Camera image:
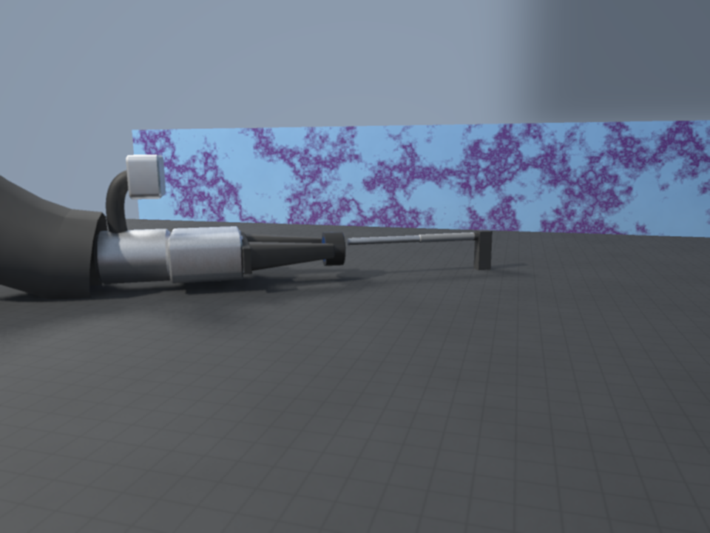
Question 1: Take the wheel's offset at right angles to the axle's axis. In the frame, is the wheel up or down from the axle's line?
It's down from the line in the frame.
